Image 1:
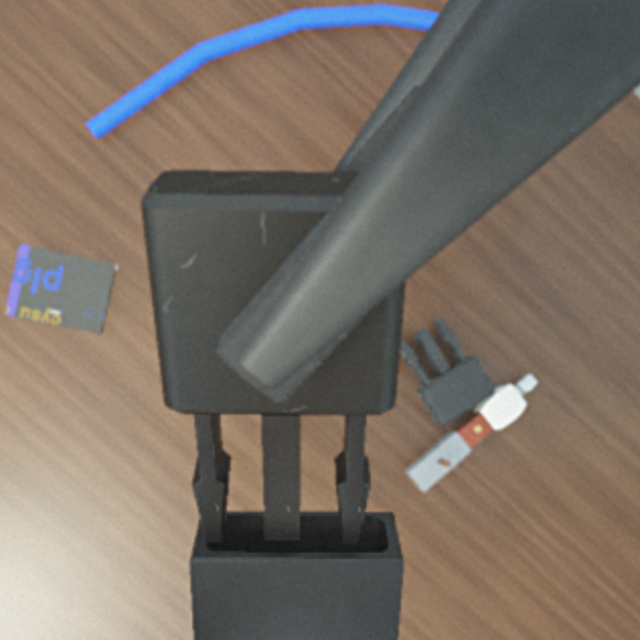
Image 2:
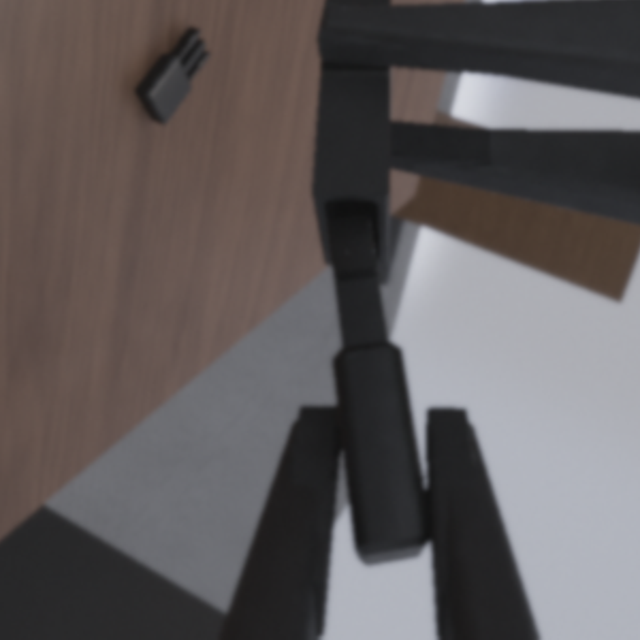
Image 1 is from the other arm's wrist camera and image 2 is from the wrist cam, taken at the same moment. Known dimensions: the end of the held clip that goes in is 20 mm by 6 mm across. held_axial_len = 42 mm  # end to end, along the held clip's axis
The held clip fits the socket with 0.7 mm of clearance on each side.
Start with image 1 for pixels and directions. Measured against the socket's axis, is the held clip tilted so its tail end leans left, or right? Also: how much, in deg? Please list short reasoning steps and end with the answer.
Tip at (283, 525)
30 mm back along its center line: (279, 298)
If it were straight, that would be at (284, 281)
The difference has a component of 3.8 px left
At about 9.9 px/mm, that's 3.8 / 9.9 = 0.4 mm
Its tail end leans asin(0.4 / 30) = 1° that way, so its tip points right
Final answer: Left, 1 degree
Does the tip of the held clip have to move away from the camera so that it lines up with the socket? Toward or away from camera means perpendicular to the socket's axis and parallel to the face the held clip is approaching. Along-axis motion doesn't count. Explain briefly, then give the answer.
Image 1: tip at (283, 525), socket at (297, 533)
Image 2: tip at (349, 243), socket at (353, 233)
Let g be the gap along the axis, d the offset away from image 1's camera, and s the offset to the right in image 1
s ≈ -1.7 mm
In image 1 it looks 1.0 mm out along the axis: 0.82 g + 0.57 d + 0.01 s = 1.0
In image 2 it looks -0.5 mm across the axis (right is positive): -1.0 d - 0.07 s = -0.5
Solving: g = 0.8 mm, d = 0.6 mm
Final answer: No
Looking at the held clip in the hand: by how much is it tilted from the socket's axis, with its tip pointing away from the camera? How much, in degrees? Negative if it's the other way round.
9
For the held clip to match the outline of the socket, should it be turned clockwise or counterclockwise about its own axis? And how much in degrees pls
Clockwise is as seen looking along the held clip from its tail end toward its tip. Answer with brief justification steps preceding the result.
Across its tip, its midline runs from (208, 524) to (358, 525)
Matched to the socket, that would run from (207, 525) to (358, 525)
So it's rolled about 1° clockwise
Final answer: Counterclockwise, 1 degree
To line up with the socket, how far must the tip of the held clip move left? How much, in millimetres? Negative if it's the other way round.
-1.7
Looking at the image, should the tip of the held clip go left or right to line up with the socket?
Right
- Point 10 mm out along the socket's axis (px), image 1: (298, 459)
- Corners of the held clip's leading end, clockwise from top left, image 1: (211, 507), (356, 508), (359, 544), (204, 542)
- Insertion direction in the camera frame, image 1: [-0.02, 0.92, 0.38]
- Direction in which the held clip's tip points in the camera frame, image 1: [-0.01, 0.85, 0.53]
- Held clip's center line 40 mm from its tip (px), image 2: (391, 543)
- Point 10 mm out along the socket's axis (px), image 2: (351, 299)
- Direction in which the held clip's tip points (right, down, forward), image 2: [-0.15, -0.85, 0.51]
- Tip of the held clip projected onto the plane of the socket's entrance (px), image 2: (350, 238)
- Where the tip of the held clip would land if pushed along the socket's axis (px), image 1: (283, 530)
